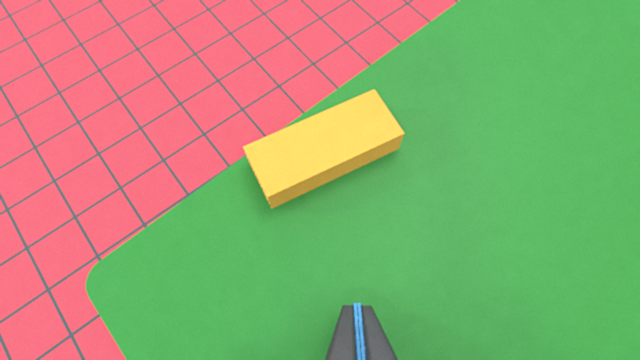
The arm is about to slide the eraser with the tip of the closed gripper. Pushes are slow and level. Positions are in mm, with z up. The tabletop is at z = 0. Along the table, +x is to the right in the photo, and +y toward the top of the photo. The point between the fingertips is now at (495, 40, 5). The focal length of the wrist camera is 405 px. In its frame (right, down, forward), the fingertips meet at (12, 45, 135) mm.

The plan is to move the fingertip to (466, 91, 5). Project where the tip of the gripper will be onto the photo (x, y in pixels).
(276, 176)

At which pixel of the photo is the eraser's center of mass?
(324, 147)

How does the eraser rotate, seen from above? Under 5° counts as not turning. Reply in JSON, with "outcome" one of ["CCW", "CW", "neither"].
{"outcome": "CW"}
